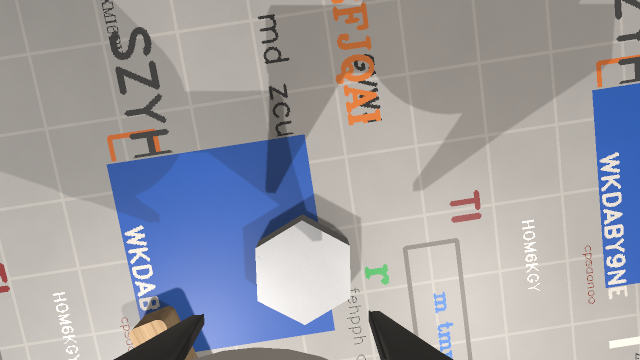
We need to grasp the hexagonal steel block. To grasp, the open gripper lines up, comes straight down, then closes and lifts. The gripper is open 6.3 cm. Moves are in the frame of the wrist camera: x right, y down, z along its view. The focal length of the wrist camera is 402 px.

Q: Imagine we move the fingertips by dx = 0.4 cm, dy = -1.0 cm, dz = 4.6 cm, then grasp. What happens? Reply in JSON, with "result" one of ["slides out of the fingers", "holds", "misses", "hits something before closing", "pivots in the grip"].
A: {"result": "holds"}

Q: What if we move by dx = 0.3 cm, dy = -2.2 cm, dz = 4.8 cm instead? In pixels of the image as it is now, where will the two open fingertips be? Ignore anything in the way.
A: (237, 242) and (362, 240)

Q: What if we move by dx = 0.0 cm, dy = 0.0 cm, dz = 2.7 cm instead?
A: (221, 297) and (361, 295)
